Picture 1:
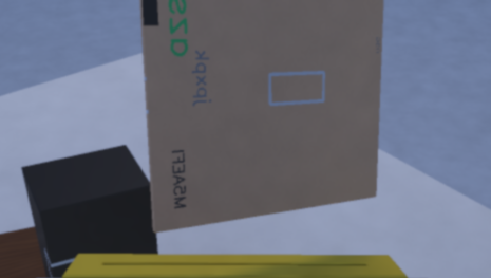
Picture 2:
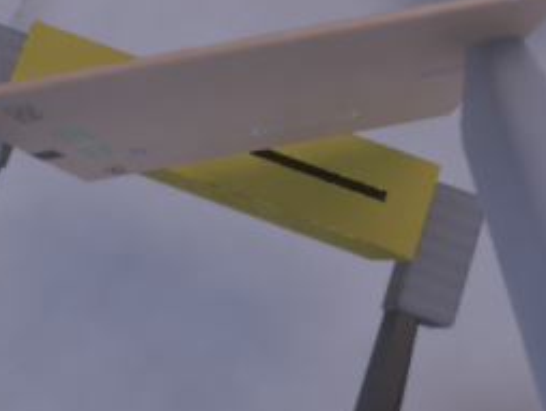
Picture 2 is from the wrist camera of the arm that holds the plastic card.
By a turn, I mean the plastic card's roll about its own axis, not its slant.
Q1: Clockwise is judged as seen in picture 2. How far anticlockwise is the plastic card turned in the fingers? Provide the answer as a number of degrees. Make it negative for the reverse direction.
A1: 10
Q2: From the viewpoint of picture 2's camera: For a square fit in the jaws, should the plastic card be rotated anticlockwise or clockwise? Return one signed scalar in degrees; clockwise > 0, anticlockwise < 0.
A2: 10
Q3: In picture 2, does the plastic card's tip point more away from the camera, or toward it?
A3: away
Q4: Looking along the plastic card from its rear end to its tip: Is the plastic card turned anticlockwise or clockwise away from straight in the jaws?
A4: anticlockwise
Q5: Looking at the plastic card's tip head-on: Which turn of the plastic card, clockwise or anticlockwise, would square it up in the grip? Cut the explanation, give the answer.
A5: anticlockwise
